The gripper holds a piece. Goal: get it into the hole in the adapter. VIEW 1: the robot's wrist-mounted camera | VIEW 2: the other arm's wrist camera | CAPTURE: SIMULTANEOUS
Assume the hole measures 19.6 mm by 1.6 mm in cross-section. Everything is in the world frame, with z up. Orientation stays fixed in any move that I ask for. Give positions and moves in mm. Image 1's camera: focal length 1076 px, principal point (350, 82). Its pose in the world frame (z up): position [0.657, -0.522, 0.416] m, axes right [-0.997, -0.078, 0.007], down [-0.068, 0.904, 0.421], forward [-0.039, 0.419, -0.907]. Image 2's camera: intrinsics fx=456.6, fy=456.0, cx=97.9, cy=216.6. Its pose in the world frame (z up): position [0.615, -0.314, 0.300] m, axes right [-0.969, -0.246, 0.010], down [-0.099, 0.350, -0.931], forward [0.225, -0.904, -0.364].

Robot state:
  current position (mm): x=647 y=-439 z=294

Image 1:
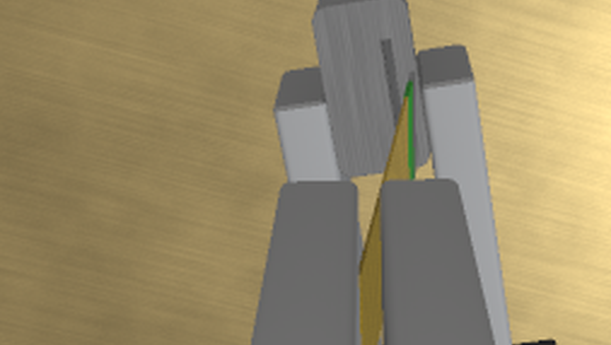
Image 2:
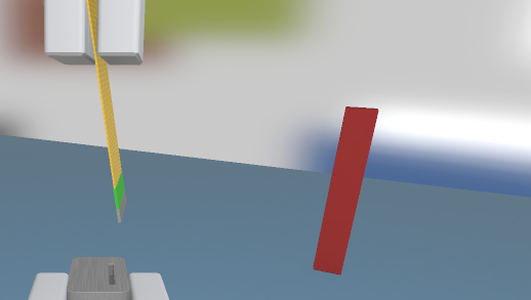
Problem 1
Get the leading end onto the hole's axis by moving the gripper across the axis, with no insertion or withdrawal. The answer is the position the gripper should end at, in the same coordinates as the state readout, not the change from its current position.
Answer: x=650 y=-439 z=294

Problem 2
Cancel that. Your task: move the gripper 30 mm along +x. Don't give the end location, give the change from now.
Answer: x=30 y=0 z=0
